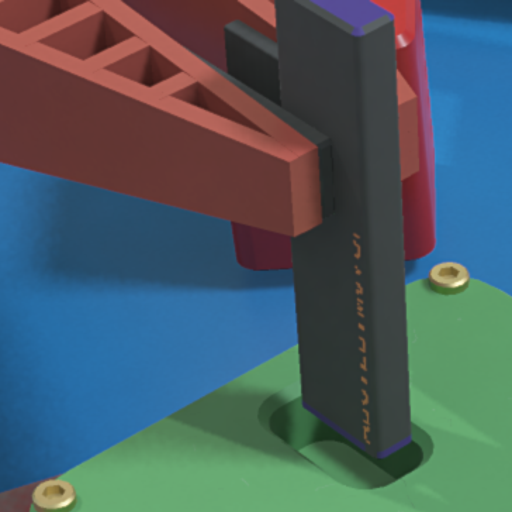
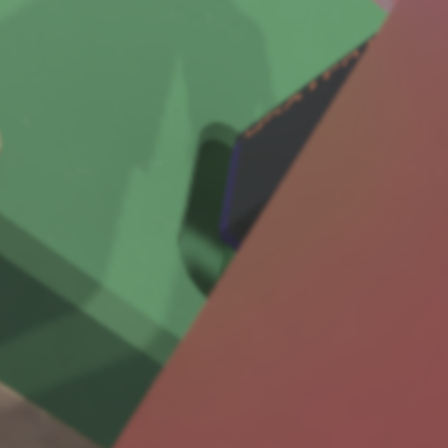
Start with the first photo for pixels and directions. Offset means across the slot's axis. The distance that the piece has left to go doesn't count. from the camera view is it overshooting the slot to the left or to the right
to the right

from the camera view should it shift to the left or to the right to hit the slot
to the left
